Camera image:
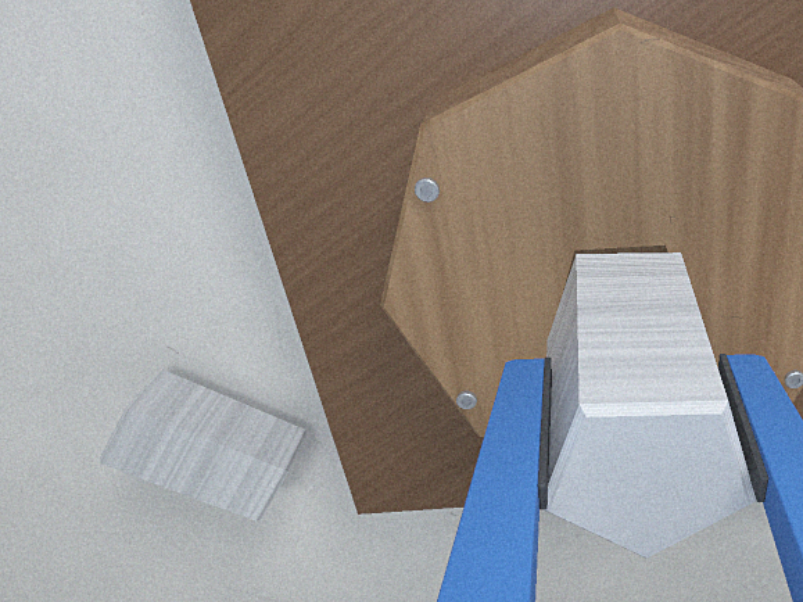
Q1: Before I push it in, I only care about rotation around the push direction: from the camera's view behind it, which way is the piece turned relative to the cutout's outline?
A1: Clockwise
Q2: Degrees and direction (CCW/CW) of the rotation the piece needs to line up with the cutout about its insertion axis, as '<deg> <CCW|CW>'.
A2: 2.8 CCW
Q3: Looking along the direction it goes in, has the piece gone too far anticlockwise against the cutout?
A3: No
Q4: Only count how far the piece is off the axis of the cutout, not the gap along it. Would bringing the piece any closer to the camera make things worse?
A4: Yes
